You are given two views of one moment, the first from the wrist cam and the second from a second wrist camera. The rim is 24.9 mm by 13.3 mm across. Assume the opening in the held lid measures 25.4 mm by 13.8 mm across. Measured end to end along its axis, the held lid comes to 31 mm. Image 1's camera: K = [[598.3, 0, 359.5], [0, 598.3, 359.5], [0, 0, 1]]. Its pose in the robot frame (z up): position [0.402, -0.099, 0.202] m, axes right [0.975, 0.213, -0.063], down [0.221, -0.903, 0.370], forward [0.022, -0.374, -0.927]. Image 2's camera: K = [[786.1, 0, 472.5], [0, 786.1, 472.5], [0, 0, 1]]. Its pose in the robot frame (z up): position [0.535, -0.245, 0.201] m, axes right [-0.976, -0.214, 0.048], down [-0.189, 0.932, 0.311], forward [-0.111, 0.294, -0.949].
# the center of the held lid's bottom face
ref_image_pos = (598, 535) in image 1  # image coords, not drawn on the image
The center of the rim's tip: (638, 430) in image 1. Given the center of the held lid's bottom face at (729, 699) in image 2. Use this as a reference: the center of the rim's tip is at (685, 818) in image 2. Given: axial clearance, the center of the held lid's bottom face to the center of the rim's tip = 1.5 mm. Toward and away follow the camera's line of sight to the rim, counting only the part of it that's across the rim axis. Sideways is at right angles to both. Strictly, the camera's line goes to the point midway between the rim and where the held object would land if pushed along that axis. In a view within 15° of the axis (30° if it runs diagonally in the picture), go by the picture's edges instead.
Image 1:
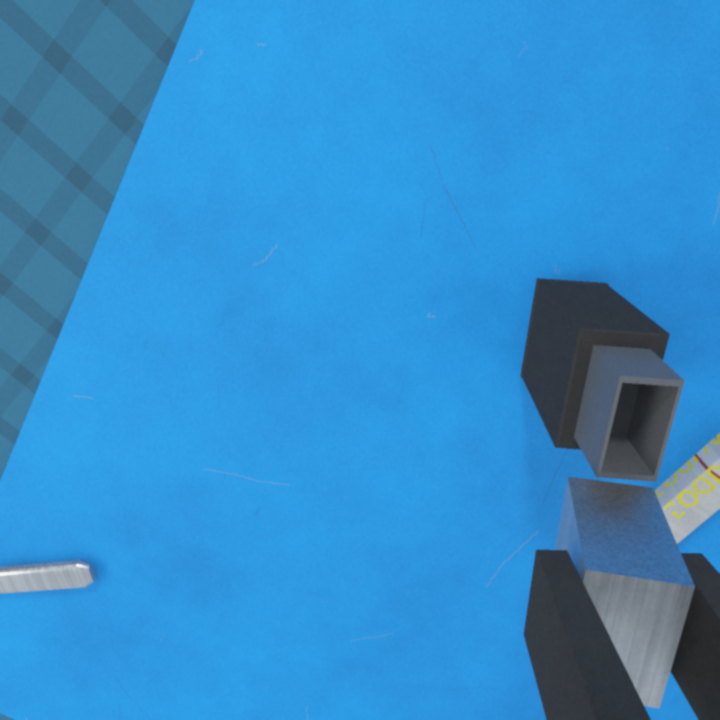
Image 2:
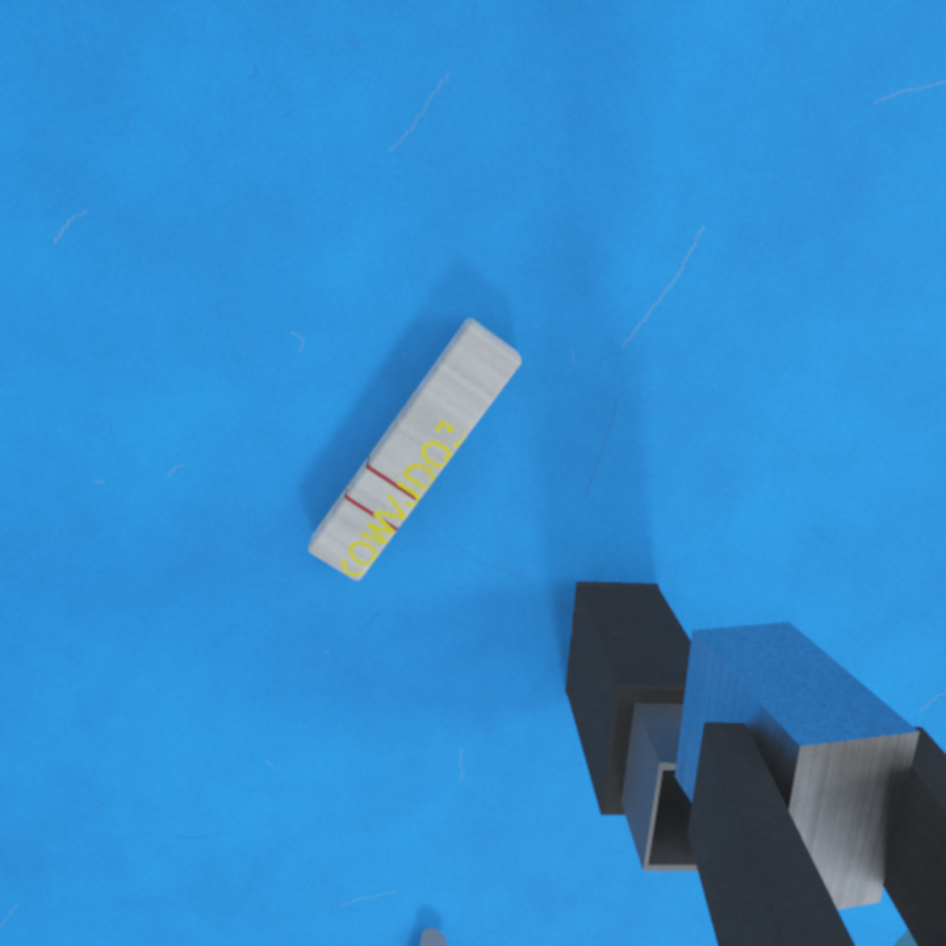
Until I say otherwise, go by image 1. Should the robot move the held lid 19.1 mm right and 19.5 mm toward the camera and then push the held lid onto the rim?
Not yet. Swing the held lid's back end 7° right and 5° away from the camera, pivoting on its leading end. Then make that move, and guide it straight on.
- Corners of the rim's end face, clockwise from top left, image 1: (620, 375), (684, 380), (656, 482), (596, 477)
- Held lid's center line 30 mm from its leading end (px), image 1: (622, 636)
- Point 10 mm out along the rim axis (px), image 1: (657, 454)
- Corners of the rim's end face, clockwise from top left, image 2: (659, 762), (730, 763), (710, 871), (642, 871)
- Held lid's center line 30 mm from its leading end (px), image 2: (837, 822)
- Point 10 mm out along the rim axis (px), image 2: (703, 860)
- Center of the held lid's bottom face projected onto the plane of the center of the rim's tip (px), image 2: (726, 695)
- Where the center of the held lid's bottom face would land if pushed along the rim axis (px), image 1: (596, 531)
